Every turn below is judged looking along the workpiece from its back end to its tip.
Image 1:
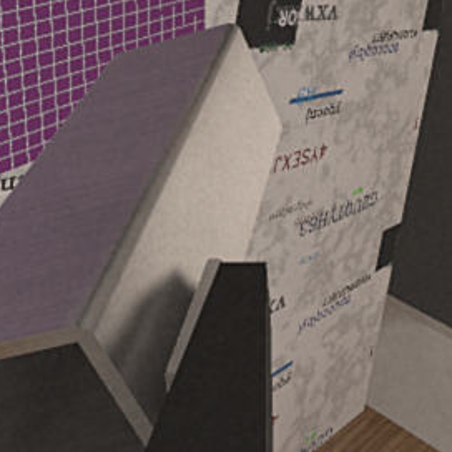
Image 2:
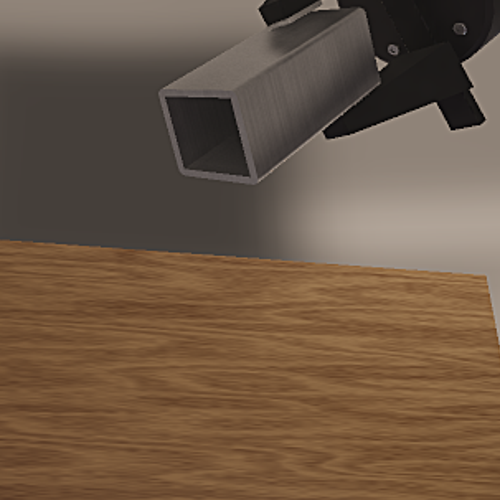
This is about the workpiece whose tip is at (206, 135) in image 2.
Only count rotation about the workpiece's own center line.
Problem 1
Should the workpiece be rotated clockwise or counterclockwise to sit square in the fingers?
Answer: Clockwise

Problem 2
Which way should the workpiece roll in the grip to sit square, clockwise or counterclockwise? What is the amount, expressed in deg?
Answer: Clockwise, 16°
